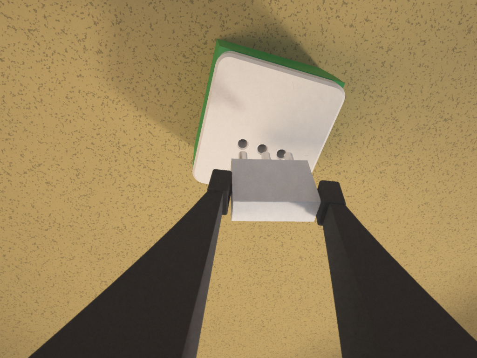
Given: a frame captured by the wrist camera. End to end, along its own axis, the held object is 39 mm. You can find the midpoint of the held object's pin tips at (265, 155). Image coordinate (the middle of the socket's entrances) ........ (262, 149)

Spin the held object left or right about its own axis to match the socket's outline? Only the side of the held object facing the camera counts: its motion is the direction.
right
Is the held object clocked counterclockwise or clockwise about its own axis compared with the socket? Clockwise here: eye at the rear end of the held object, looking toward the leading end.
counterclockwise
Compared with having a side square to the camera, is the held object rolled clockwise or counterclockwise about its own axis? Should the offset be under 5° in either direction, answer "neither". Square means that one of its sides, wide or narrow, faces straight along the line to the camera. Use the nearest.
clockwise
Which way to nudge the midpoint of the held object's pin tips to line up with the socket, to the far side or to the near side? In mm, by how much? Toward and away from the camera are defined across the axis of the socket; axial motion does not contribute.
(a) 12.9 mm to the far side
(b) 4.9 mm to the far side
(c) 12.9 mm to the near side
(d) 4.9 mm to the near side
b
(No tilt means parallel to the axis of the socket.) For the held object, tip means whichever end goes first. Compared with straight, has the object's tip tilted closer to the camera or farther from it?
Closer to the camera.
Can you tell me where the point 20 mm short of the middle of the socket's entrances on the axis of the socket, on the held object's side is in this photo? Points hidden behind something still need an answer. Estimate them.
(263, 164)
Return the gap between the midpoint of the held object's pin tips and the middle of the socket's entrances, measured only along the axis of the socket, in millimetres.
19.4
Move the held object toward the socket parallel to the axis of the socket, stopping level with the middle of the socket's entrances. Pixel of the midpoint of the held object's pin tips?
(263, 141)
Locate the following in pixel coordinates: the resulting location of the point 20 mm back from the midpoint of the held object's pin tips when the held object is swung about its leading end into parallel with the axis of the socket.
(267, 173)
